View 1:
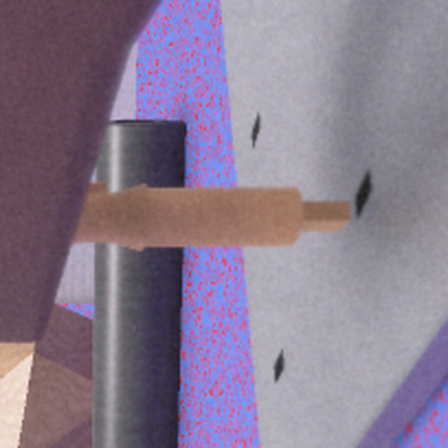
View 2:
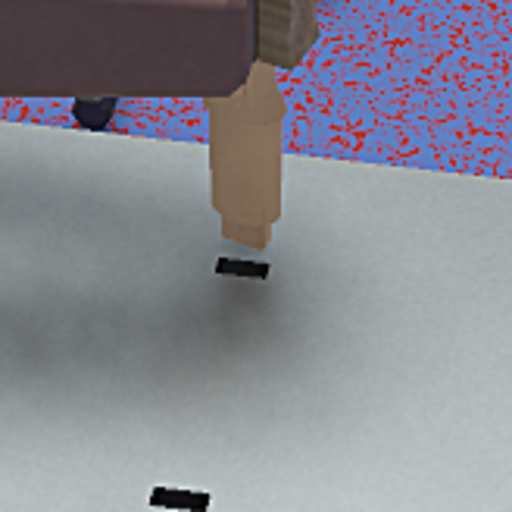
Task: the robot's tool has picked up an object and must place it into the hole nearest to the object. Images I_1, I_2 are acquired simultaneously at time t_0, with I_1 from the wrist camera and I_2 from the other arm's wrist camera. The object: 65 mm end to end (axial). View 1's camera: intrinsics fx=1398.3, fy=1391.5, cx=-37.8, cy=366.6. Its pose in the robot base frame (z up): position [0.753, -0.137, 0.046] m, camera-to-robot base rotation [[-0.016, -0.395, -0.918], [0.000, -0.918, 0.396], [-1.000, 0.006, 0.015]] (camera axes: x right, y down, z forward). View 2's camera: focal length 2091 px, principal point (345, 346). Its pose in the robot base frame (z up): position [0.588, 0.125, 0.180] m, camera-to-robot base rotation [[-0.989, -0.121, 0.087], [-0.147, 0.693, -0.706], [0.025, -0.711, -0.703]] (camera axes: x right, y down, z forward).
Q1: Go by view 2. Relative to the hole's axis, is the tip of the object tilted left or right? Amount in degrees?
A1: 0°

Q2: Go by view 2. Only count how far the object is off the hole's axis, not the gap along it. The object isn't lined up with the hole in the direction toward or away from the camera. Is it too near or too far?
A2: Too far

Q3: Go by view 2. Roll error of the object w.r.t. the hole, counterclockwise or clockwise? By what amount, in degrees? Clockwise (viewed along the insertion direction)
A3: 17° clockwise

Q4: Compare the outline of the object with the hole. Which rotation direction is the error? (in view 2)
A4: Clockwise
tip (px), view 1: (343, 216)
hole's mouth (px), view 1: (363, 193)
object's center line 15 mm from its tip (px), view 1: (200, 217)
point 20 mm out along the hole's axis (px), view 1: (173, 195)
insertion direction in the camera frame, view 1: [1.00, -0.01, -0.02]
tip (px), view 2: (246, 239)
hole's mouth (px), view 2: (242, 268)
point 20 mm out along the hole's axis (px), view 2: (240, 140)
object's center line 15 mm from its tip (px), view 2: (245, 144)
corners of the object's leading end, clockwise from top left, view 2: (229, 227), (271, 241), (263, 251), (221, 237)
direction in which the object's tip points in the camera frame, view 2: [-0.03, 0.71, 0.70]
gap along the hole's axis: 2 mm
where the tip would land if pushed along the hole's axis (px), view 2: (246, 253)
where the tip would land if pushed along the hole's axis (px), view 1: (366, 216)
